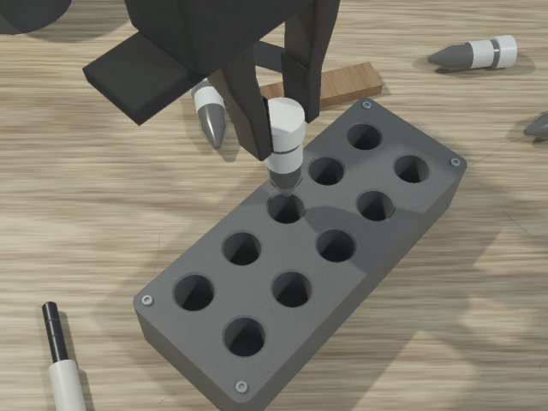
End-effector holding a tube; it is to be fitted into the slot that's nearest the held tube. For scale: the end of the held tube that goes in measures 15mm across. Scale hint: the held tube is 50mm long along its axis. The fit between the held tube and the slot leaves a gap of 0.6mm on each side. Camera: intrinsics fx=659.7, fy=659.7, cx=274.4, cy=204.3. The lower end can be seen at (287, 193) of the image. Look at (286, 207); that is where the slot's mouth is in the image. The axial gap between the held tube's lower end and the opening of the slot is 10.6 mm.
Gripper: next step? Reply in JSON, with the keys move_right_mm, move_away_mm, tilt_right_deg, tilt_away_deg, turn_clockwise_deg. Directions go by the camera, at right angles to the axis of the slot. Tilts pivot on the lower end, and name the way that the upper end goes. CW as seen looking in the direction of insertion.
{"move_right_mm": 0.0, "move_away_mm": -0.1, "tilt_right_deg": 6, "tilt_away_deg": 1, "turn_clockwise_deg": 0}
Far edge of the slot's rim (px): (287, 192)
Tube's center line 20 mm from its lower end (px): (284, 164)
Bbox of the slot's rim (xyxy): [267, 192, 304, 222]
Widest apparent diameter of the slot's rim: 37 px
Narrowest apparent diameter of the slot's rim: 30 px
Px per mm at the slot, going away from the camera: 1.9
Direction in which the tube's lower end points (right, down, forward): [0.07, 0.55, 0.83]
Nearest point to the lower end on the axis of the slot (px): (287, 193)
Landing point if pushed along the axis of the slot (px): (286, 206)
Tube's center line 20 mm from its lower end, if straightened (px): (289, 164)
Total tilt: 6°
